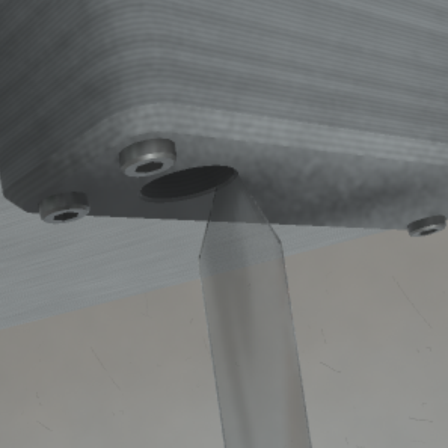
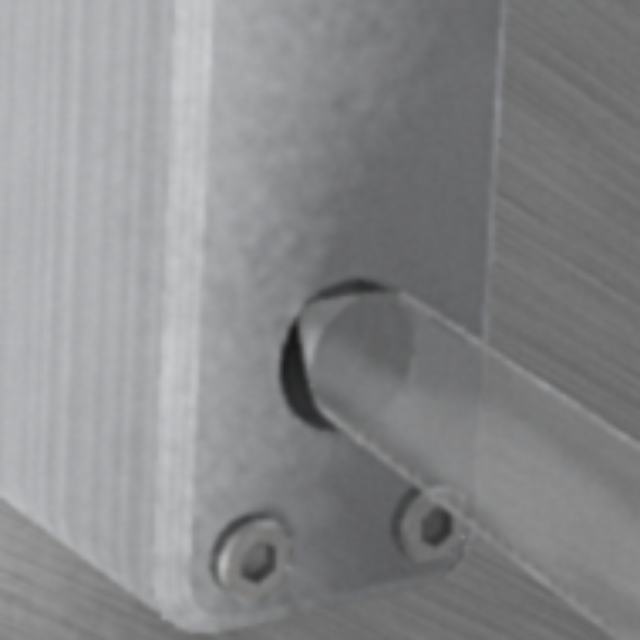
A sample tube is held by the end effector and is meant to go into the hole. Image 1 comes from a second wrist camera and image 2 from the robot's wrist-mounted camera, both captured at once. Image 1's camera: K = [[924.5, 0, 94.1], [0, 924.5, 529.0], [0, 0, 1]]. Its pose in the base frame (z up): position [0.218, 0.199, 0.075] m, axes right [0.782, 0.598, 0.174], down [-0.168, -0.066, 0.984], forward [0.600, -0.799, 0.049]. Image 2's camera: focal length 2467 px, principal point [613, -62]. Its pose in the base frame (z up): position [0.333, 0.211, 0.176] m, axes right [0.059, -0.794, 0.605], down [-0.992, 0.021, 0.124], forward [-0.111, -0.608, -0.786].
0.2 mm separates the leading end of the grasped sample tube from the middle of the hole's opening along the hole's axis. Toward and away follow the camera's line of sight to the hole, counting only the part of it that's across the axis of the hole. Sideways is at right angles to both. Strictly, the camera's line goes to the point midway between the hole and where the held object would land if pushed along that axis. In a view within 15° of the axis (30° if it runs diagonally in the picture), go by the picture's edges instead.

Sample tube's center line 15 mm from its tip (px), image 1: [249, 321]
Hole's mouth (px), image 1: [187, 184]
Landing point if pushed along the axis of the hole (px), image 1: [228, 176]
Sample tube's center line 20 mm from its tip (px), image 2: [480, 435]

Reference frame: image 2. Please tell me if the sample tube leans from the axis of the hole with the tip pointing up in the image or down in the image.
Up

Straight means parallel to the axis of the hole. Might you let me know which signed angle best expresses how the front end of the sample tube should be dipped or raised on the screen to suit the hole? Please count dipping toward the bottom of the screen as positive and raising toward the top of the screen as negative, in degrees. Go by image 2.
+5°
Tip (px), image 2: [313, 317]

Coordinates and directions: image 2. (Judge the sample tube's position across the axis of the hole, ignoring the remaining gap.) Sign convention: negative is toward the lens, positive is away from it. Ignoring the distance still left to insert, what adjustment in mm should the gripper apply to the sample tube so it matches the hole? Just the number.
4.0

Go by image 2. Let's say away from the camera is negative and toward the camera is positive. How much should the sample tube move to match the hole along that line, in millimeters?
-4.0 mm

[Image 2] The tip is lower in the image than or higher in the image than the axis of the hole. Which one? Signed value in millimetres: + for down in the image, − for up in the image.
-1.2

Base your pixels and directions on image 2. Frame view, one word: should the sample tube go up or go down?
down
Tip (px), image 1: [228, 178]
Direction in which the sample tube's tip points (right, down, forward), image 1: [-0.14, -0.99, 0.03]
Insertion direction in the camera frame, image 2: [-0.61, -0.12, 0.79]
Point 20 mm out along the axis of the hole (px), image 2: [534, 448]
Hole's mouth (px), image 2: [350, 357]
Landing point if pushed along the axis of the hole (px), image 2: [311, 316]
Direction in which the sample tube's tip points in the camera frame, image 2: [-0.56, -0.20, 0.80]

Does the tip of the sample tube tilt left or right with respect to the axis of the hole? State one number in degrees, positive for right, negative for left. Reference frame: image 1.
+1

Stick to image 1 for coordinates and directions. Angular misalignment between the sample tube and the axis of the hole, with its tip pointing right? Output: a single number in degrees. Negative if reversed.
+1
